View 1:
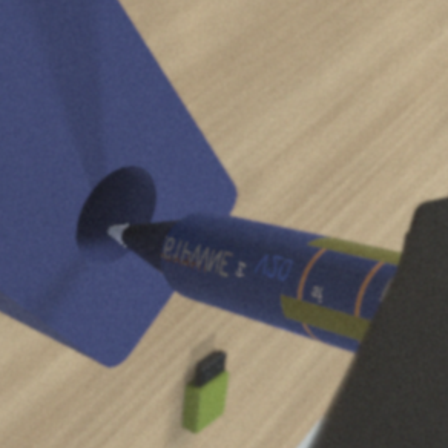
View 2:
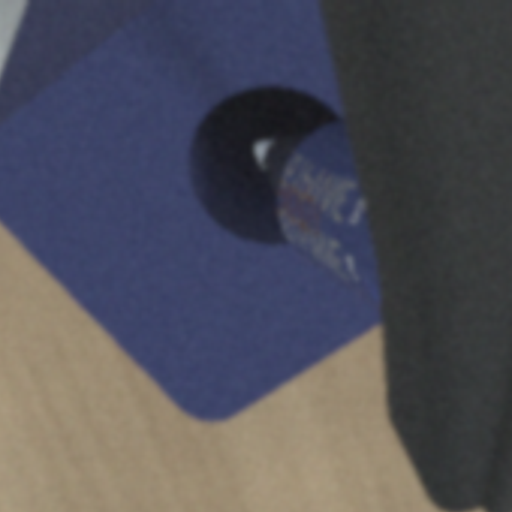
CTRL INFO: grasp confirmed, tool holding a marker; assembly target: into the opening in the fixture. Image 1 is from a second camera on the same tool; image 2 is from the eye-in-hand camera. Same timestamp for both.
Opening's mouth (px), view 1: (118,215)
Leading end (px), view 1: (112,230)
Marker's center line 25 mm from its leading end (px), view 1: (187,251)
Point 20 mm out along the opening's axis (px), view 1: (207,257)
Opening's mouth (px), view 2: (273,168)
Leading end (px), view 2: (261,149)
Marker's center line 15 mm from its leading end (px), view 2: (302,171)
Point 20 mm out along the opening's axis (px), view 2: (261,260)
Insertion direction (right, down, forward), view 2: [0.07, -0.71, 0.70]
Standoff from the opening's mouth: 1.7 mm
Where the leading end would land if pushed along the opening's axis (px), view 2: (262,141)
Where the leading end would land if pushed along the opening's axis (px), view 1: (104,227)

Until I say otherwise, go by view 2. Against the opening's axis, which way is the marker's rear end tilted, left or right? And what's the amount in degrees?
Right, 18°

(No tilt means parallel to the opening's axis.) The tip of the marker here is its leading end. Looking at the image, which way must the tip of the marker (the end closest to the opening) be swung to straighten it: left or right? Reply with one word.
right

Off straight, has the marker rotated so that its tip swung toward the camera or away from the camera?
Away from the camera

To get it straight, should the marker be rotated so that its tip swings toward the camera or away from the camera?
Toward the camera

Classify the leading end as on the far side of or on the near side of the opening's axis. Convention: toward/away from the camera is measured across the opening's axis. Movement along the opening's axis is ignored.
Near side

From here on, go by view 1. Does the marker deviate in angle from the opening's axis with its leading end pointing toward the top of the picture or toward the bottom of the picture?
Down

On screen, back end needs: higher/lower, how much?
Lower, 5°

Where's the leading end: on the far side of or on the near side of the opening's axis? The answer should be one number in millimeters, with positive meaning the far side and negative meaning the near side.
-1.8

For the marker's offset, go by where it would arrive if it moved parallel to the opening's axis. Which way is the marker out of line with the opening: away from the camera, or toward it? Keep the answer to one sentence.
It is out of line toward the camera.
